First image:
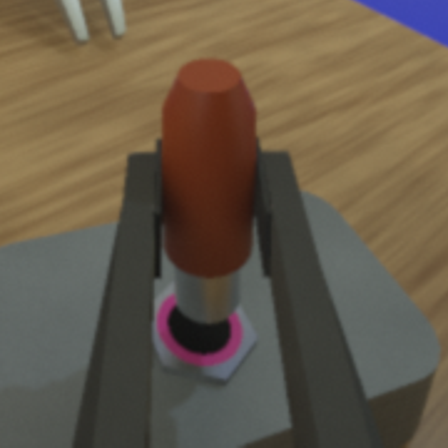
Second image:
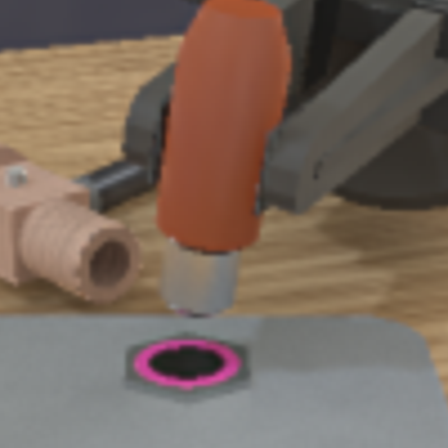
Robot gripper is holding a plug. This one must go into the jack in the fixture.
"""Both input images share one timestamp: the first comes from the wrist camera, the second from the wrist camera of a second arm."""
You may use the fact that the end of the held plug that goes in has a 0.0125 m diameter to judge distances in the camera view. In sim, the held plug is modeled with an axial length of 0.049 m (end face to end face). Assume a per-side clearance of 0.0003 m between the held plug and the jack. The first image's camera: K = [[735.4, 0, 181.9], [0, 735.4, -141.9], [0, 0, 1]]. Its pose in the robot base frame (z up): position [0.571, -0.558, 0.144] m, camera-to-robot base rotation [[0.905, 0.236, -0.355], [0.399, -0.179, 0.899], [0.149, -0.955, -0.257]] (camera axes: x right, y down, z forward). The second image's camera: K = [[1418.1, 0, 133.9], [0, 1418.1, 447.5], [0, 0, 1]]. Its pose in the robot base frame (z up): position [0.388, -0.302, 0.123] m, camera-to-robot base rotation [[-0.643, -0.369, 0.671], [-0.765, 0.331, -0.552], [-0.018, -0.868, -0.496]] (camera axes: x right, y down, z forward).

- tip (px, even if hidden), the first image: (207, 302)
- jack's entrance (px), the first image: (199, 325)
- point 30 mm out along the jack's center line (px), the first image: (224, 198)
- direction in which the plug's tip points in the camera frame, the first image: [0.00, 0.96, 0.26]
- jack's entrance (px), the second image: (187, 362)
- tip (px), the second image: (194, 305)
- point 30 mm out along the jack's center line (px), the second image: (187, 188)
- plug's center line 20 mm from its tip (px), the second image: (213, 191)
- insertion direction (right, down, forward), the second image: [0.02, 0.87, 0.50]
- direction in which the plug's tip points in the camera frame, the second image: [-0.12, 0.83, 0.55]
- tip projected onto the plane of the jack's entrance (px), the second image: (194, 354)
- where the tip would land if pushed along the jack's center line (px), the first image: (200, 339)
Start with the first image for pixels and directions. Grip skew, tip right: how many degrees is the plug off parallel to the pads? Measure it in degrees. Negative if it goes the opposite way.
0
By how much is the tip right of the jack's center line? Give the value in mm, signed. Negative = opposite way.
1
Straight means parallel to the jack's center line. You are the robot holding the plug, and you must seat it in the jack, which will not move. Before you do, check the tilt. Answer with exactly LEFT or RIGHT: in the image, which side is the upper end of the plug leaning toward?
LEFT
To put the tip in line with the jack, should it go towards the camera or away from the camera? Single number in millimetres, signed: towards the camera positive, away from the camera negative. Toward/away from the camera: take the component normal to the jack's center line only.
-3
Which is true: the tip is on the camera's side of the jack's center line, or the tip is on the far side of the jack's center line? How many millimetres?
3 mm to the camera's side
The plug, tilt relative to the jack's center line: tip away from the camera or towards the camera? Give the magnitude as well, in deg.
2° away
